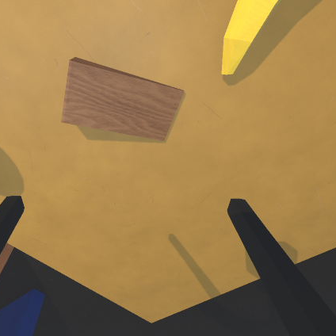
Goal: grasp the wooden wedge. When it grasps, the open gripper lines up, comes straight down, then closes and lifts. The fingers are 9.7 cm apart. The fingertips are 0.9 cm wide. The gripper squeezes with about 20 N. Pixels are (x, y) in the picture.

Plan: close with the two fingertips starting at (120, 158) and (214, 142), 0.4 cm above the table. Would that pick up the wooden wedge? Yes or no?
No
